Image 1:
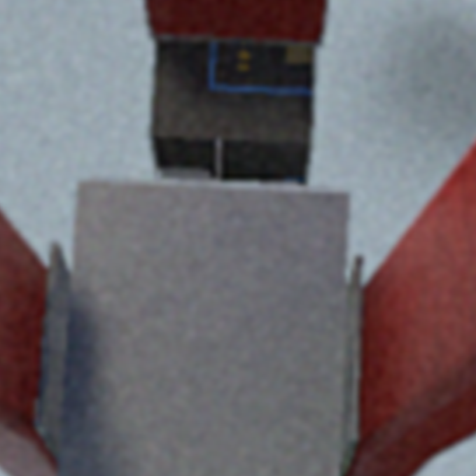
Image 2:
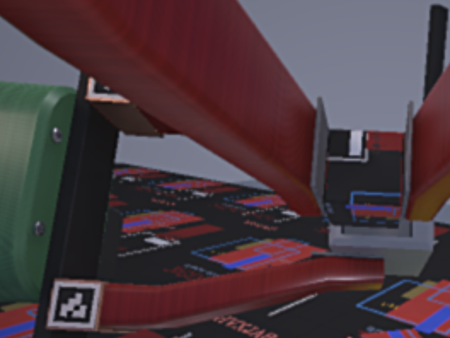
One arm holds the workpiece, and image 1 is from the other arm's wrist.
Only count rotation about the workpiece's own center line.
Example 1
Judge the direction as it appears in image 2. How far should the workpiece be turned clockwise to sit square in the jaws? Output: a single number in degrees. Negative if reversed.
0

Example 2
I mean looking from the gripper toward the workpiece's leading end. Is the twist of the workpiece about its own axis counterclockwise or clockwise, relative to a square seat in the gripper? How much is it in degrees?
0 degrees

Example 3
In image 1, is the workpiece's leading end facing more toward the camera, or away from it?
toward

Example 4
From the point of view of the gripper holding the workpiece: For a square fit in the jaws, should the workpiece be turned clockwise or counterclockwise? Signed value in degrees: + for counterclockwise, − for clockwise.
0
